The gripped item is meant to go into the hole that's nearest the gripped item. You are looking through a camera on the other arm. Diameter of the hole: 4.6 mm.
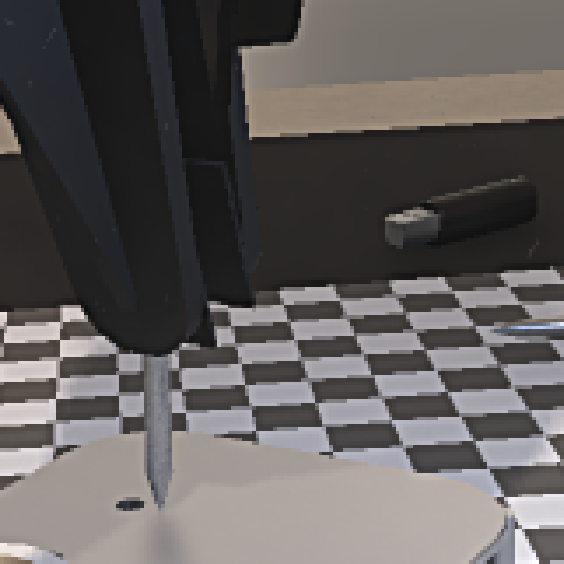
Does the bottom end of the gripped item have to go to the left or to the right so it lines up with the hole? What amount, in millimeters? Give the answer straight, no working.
4.7 mm left

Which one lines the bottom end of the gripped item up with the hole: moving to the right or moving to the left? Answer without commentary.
Left

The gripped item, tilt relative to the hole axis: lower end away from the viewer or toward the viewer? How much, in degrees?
2° away

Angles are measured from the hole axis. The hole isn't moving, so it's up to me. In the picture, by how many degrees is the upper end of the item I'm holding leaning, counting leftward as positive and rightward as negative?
-3°

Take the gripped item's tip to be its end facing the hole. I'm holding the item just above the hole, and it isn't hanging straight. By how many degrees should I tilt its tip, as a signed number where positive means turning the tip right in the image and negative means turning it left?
3°

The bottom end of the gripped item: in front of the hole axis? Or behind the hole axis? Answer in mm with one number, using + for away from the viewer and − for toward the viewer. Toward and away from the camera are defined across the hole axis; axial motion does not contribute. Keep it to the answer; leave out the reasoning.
-3.0

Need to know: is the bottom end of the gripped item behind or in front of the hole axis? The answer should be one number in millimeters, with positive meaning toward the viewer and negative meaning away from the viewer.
3.0

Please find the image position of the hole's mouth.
[130, 505]

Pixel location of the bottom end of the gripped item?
[160, 509]

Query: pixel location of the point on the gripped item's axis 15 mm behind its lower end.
[157, 421]

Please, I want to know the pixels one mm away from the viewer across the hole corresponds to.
2.5

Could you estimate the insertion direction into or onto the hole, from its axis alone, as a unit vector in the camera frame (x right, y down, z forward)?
[0.09, 0.95, 0.29]

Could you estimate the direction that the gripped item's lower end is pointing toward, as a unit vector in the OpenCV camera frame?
[0.04, 0.94, 0.33]

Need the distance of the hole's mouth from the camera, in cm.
29.2 cm

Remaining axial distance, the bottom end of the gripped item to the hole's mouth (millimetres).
0.2 mm

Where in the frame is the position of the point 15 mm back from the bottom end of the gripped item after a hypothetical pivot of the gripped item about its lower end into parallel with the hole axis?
[153, 420]

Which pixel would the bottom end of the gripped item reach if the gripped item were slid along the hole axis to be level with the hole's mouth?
[160, 510]

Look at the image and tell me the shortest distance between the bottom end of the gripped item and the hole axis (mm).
5.5
